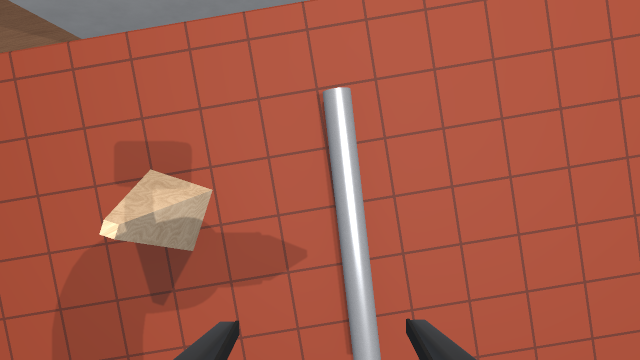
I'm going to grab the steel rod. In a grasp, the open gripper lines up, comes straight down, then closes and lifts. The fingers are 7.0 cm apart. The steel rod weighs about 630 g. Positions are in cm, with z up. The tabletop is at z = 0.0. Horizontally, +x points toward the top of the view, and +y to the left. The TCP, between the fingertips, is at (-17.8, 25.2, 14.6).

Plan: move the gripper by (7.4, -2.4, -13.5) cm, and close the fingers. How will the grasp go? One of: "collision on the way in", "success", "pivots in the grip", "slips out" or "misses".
pivots in the grip

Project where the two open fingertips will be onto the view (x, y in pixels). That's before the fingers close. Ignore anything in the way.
(307, 158) and (396, 157)

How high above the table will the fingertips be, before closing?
1.1 cm

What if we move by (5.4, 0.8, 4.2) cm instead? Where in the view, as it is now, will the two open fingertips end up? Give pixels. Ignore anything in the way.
(180, 211) and (414, 209)

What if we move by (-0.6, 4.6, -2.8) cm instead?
(159, 314) and (300, 313)

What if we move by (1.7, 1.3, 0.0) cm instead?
(208, 287) and (375, 285)

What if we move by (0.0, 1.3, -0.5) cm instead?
(211, 322) and (373, 320)

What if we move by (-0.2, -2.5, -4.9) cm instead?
(304, 290) and (430, 289)

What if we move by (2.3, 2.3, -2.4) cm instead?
(202, 258) and (347, 257)
